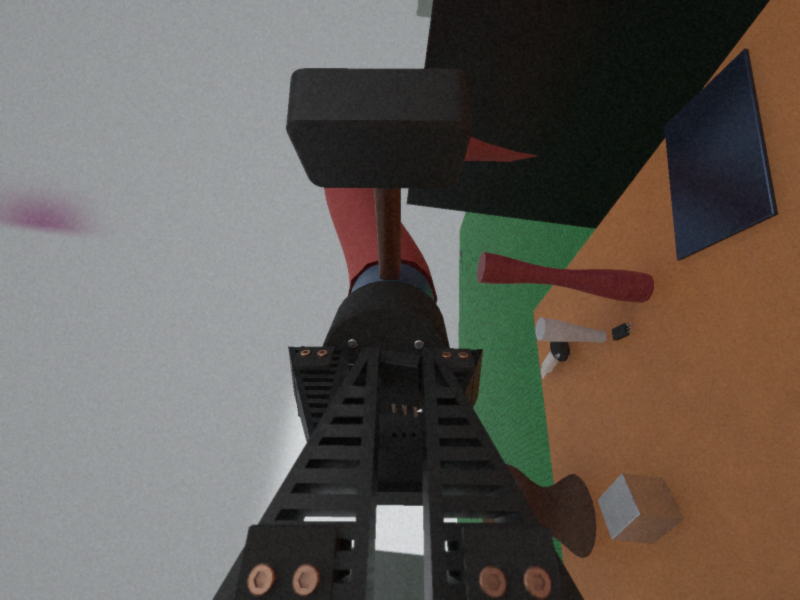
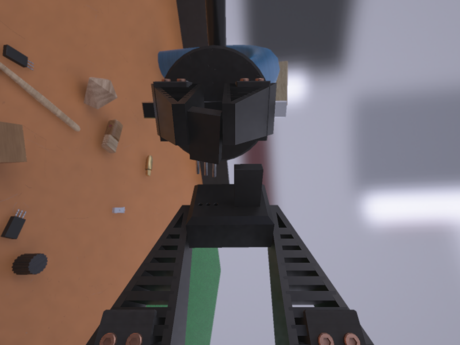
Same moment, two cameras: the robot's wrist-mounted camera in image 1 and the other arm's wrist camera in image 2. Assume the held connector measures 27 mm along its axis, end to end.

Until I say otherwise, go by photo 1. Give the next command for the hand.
Tilt the held connector's rear end 4° right and 5° closer to the camera, pivoting on its tip. Turn it 13° counterclockwise, as seen from its rear end. Then slide it straight in.
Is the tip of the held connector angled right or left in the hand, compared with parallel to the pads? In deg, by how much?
right, 4°
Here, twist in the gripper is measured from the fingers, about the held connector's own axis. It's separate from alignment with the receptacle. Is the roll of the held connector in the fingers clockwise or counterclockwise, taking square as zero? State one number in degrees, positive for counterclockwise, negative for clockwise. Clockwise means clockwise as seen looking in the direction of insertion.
-13
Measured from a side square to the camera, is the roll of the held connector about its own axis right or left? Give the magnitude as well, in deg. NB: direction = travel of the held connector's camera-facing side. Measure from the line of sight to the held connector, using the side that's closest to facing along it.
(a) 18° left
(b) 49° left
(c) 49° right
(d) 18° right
a
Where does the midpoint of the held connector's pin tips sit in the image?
(404, 413)
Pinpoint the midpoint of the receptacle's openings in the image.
(404, 434)
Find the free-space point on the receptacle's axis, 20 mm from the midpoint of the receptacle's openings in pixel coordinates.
(405, 406)
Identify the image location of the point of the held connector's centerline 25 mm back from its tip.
(400, 363)
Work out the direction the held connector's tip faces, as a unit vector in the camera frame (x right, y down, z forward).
[0.06, 0.76, 0.64]
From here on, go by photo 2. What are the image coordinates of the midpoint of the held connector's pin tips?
(205, 174)
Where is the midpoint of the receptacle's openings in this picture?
(208, 204)
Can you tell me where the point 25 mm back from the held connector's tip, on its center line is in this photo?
(205, 117)
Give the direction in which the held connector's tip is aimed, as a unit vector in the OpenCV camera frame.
[-0.06, 0.80, 0.60]
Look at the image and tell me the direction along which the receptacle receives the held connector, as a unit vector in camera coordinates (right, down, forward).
[0.00, 0.85, 0.53]
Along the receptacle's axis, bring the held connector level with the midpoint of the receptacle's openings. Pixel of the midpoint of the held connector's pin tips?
(208, 204)
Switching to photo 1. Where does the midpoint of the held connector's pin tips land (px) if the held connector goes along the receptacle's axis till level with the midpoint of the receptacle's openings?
(404, 434)
